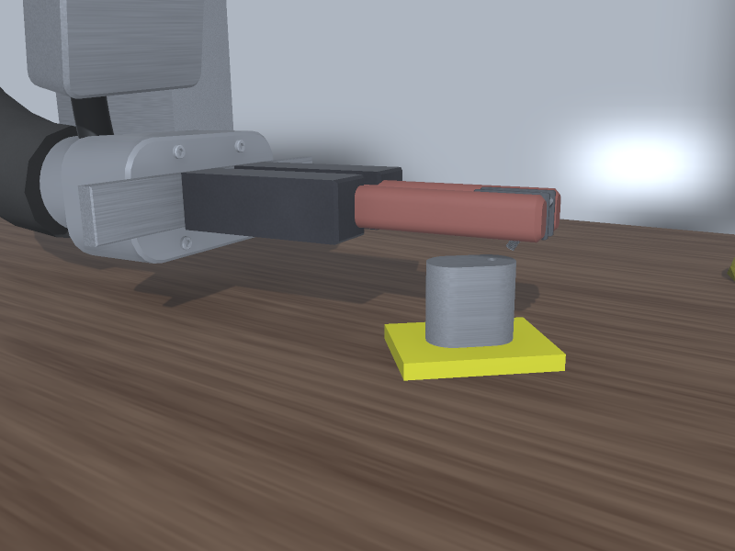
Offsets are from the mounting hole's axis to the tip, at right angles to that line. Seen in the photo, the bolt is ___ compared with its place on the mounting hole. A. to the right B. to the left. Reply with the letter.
A
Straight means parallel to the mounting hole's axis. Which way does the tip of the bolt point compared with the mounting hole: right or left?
Left
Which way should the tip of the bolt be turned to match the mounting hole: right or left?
Right
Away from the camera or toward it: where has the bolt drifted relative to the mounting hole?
Toward it
